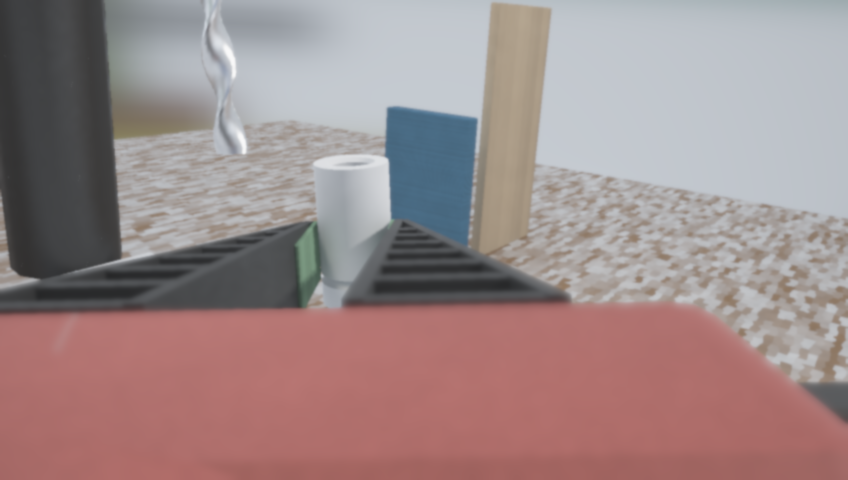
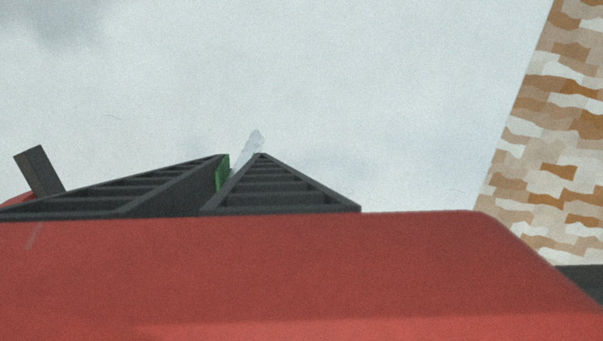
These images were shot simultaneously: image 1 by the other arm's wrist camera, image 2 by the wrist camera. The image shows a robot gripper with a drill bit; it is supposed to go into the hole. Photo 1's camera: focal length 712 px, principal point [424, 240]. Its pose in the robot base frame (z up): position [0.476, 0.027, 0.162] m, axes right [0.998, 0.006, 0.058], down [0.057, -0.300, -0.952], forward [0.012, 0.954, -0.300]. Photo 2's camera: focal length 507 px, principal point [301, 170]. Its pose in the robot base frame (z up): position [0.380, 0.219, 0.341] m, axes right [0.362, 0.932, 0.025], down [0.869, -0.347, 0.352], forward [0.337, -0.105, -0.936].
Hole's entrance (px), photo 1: [350, 161]
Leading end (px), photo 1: [231, 153]
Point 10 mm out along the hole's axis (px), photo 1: [348, 113]
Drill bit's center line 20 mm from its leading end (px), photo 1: [219, 60]
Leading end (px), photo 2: [258, 137]
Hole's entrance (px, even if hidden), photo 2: [259, 201]
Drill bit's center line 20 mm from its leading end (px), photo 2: [254, 145]
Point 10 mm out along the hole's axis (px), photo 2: [257, 209]
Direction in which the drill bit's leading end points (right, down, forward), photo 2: [-0.01, -0.23, 0.97]
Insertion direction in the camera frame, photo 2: [0.01, -0.28, 0.96]
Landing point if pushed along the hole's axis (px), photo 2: [258, 136]
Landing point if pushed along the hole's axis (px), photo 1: [231, 154]
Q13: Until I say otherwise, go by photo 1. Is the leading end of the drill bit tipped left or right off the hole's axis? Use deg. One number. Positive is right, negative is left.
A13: +2
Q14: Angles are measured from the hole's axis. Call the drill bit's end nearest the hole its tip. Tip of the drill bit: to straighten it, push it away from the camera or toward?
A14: Away
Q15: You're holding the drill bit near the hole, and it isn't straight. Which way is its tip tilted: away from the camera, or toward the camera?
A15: toward
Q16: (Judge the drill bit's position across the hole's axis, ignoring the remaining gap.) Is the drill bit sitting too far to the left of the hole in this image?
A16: Yes
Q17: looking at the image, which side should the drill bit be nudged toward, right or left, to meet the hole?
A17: right
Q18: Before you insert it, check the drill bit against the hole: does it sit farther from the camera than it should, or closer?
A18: Farther
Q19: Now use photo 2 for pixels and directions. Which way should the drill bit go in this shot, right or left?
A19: It should go right.
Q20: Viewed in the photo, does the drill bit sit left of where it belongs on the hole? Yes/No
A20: Yes
